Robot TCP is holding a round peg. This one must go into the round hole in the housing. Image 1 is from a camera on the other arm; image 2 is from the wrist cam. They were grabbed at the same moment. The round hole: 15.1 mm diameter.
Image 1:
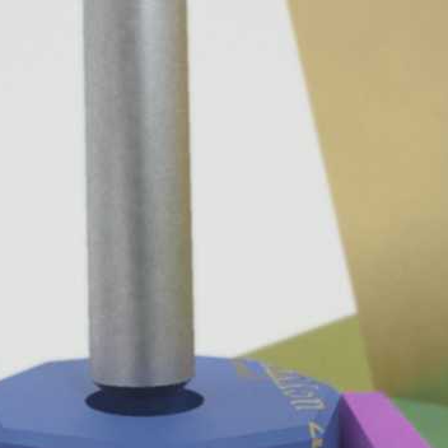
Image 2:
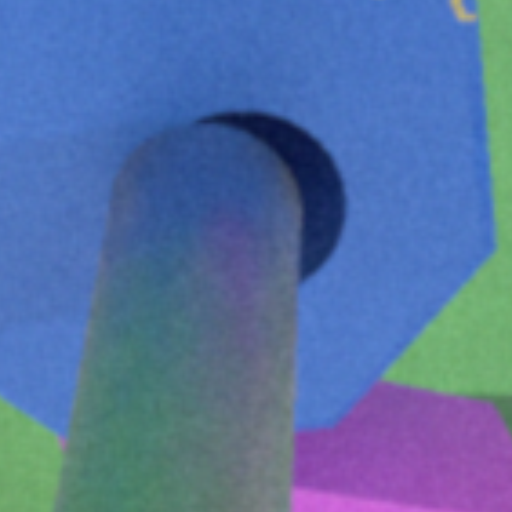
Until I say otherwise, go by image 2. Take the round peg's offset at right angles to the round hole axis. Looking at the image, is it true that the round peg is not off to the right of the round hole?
Yes
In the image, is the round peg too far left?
Yes
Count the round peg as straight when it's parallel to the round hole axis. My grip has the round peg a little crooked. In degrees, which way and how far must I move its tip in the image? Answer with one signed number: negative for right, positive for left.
2°
